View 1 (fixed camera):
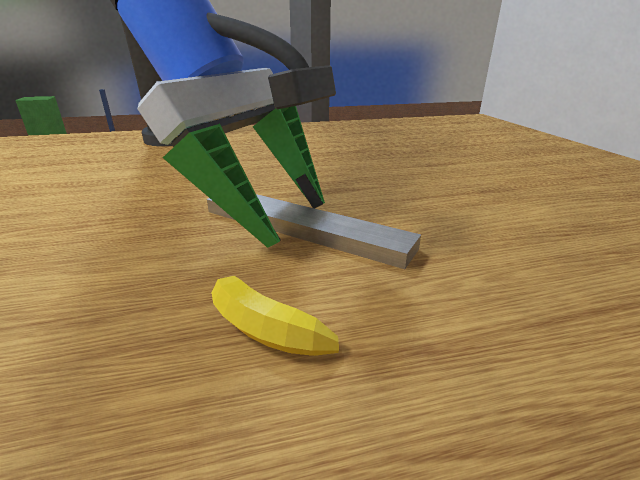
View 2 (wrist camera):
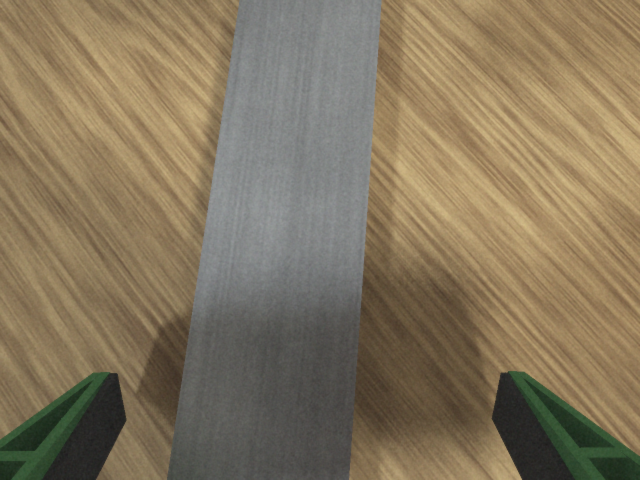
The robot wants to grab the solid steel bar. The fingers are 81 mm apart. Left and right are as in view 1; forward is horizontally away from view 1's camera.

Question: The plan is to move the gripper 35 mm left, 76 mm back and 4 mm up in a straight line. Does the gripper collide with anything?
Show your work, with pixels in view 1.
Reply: Path of the gripper's tip: [299, 223] to [245, 263]
Height above the table: 10 mm to 14 mm
After 13 mm, a finger hits the solid steel bar at [303, 206].
Answer: Yes.
